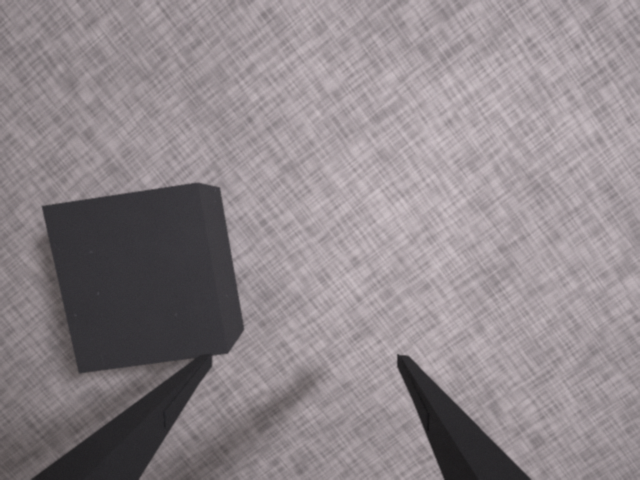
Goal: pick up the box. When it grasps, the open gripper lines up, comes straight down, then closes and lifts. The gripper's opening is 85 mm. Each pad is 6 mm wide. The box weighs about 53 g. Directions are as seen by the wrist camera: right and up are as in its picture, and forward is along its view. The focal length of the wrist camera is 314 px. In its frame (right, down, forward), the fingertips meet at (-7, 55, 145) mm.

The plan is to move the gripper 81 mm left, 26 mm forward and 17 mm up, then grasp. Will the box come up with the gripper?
Yes

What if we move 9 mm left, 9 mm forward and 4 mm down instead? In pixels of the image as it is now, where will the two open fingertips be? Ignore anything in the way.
(200, 361) and (374, 362)

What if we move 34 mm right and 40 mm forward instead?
(292, 333) and (437, 334)

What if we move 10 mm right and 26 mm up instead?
(233, 303) and (418, 304)

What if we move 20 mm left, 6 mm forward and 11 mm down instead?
(176, 376) and (352, 377)

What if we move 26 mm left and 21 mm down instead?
(157, 403) and (340, 405)

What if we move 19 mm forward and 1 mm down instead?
(224, 348) and (388, 348)

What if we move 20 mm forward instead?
(225, 345) and (387, 345)

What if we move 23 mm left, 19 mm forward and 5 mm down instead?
(180, 355) and (342, 356)
